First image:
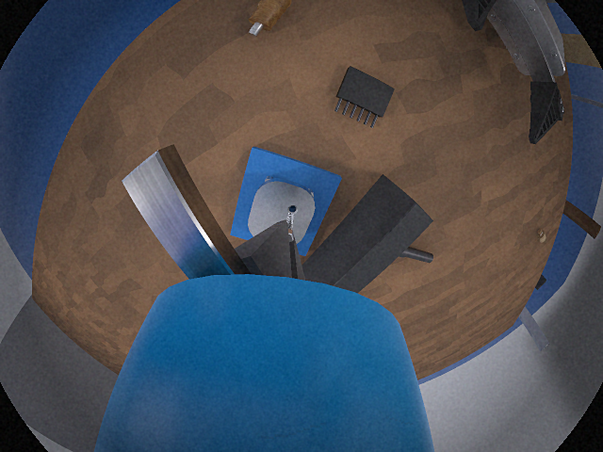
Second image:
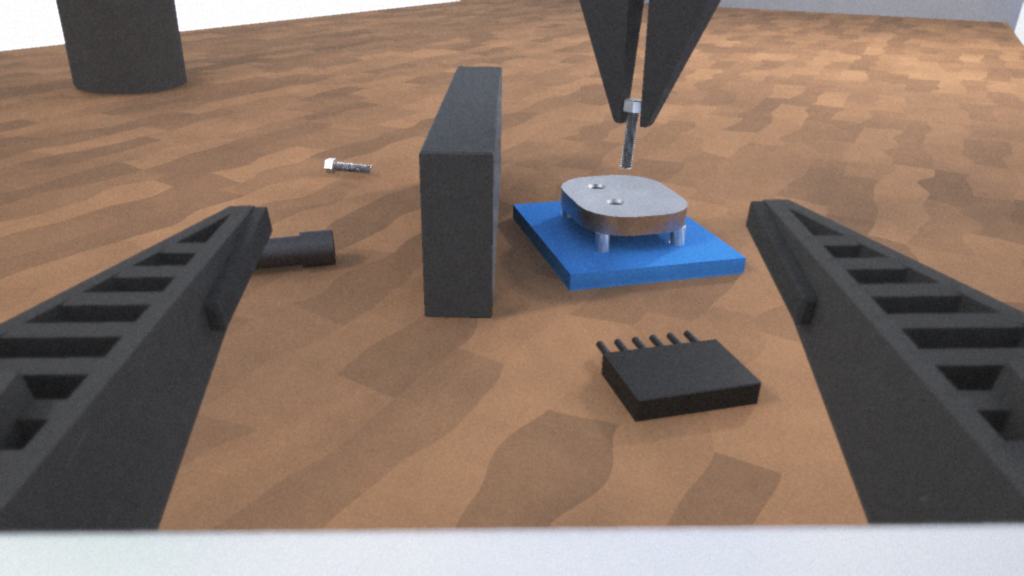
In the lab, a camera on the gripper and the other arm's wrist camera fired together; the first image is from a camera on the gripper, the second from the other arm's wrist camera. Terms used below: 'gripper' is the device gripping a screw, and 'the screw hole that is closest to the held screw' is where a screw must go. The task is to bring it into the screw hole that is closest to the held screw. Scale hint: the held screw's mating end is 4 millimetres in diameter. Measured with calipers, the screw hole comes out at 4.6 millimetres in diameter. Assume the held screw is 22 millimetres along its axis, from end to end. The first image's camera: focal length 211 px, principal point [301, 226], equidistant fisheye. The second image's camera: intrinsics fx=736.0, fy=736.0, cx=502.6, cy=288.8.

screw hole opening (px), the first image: [292, 209]
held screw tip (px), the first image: [290, 215]
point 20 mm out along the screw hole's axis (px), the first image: [292, 226]
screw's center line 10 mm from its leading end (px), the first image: [289, 224]
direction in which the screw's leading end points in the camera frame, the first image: [0.05, -0.53, 0.85]
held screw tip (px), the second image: [625, 167]
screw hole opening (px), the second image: [615, 202]
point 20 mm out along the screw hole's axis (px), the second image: [620, 144]
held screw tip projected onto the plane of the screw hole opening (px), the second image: [622, 203]
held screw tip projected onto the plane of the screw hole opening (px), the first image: [291, 206]

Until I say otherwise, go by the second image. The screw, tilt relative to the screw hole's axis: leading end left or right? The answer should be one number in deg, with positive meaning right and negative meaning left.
-3

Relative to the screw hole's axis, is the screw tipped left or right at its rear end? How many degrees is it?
3° right

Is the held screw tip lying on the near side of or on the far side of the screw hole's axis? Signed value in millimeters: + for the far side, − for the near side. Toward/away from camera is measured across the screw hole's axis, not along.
-1.1

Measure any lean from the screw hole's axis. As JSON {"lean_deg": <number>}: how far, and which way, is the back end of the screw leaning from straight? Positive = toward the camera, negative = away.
{"lean_deg": -5}

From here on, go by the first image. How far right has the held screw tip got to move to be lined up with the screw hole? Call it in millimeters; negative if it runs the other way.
1.0

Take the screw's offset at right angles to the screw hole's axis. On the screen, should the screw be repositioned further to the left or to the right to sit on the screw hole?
It should be repositioned further to the right.

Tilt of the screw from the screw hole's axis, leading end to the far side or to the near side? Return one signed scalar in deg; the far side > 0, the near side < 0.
-2

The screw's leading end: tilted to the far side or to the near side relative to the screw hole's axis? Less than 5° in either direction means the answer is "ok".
ok
